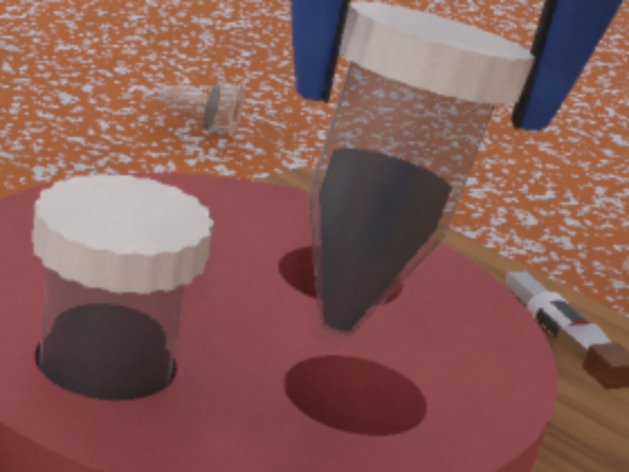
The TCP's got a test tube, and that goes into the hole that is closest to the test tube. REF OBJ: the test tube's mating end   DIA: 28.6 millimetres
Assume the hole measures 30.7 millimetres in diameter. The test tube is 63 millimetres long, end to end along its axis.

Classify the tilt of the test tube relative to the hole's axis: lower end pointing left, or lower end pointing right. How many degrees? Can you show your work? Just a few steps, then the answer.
Lower end at (336, 328)
50 mm back along its center line: (418, 95)
If it were straight, that would be at (389, 100)
The difference has a component of 26.3 px right
At about 5.35 px/mm, that's 26.3 / 5.35 = 4.9 mm
Its back end leans asin(4.9 / 50) = 6° that way, so its lower end points left
Answer: 6° left

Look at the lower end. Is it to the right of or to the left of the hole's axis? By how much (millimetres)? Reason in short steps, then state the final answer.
Lower end at (336, 328), hole at (355, 393)
Gap along the axis ≈ 14.2 mm
Pushed straight in, it lands at (322, 385)
Its miss has a component of 33.7 px left
Scale that way ≈ 4.75 px/mm
Offset = 33.7 / 4.75 = 7.1 mm
Answer: 7.1 mm left

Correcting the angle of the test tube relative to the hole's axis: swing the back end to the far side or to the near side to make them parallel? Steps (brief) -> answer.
If it were straight, the test tube would be seen about 61° from end-on
It's seen about 70° from end-on
Its back end leans 70 - 61 = 9° to the far side, so its lower end points to the near side
Answer: near side
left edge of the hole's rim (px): (284, 377)
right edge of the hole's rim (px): (427, 410)
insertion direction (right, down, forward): [-0.09, 0.82, 0.57]
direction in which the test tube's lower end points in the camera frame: [-0.23, 0.86, 0.45]
